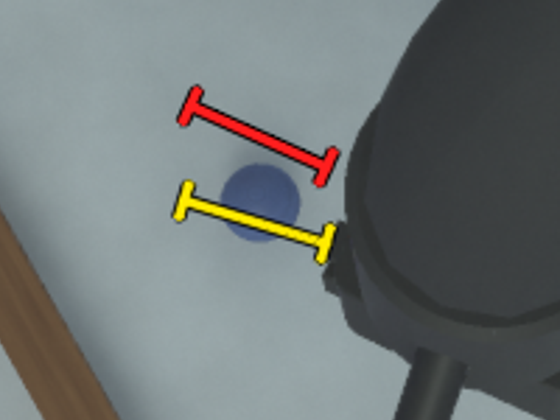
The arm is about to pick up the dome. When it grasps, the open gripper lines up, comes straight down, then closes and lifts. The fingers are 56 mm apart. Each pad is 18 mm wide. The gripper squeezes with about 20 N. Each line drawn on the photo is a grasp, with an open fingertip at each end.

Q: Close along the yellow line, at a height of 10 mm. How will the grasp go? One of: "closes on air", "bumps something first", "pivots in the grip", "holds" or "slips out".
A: slips out
